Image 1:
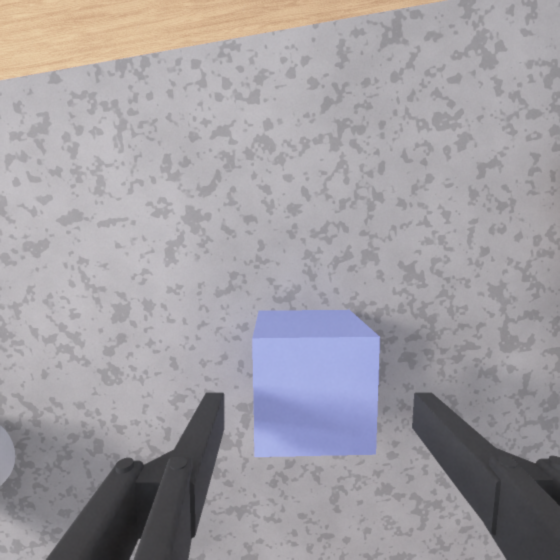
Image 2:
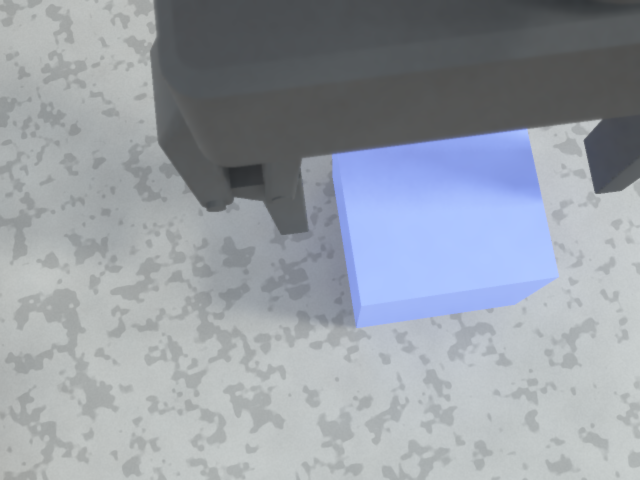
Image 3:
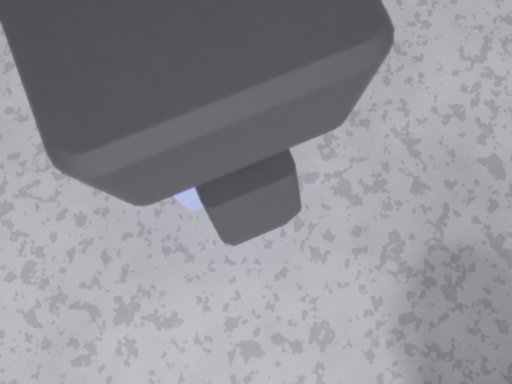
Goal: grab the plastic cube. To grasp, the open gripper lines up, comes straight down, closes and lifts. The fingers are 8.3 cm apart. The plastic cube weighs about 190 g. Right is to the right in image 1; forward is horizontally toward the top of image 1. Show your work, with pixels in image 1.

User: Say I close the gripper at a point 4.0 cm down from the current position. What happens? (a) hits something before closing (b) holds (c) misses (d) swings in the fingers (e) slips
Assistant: Open fingertips: (235, 373) and (382, 373)
Their height above the table: 3.0 cm
Way in: clear.
The fingers overlap it by 2.9 cm from their tips.
Width at the pads: 5.9 cm
Once gripped, the pads press on it head-on.
Weight: about 190 g
Center of mass: (308, 372), 0.1 cm horizontally from the middle of where it's gripped
The pads can hold that.
Answer: b
